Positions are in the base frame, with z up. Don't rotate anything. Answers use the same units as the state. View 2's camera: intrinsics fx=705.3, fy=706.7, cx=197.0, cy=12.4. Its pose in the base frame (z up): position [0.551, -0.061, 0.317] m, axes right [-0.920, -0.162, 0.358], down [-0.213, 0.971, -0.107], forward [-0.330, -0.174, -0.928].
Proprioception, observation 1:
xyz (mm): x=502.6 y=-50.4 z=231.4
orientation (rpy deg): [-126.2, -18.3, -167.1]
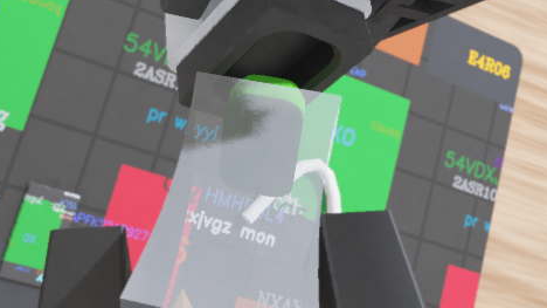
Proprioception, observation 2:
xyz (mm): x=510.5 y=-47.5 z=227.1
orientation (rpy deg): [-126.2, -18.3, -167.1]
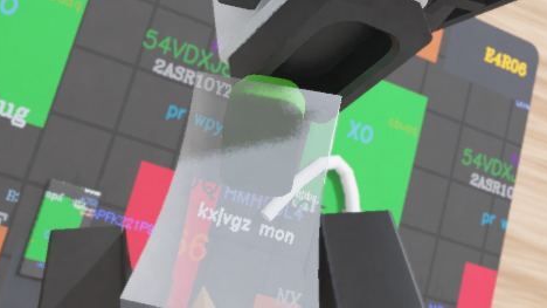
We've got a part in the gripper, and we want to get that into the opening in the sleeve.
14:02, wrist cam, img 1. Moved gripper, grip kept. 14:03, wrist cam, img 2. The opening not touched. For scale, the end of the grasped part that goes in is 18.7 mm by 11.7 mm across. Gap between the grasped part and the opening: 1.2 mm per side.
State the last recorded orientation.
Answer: [-126.2, -18.3, -167.1]
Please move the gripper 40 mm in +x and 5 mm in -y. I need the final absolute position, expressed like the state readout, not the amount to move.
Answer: x=550.5 y=-52.5 z=227.1
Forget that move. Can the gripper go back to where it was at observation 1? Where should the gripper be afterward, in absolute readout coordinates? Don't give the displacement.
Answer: x=502.6 y=-50.4 z=231.4
